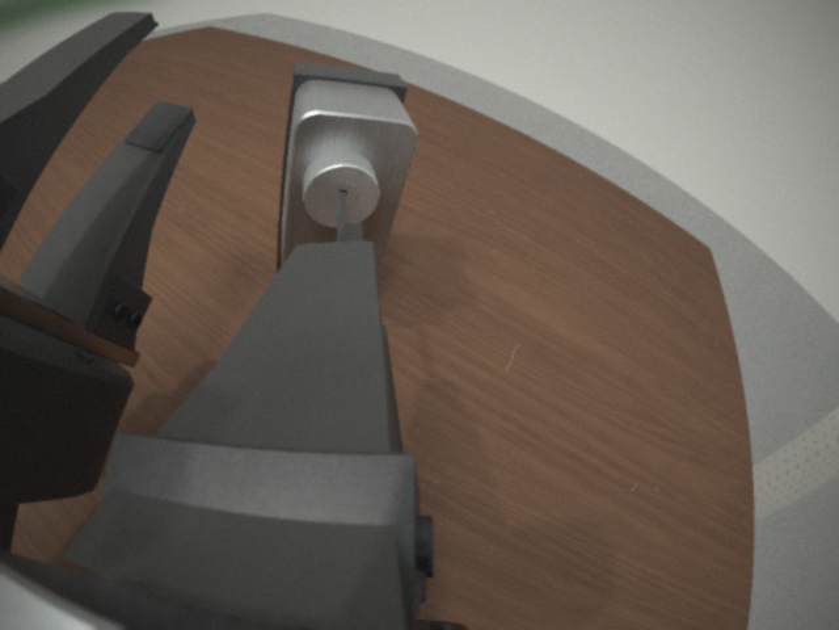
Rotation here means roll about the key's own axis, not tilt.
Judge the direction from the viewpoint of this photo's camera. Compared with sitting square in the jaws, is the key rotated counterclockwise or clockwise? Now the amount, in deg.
Clockwise, 21°
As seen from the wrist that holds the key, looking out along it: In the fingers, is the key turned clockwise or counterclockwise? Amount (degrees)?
Clockwise, 21°
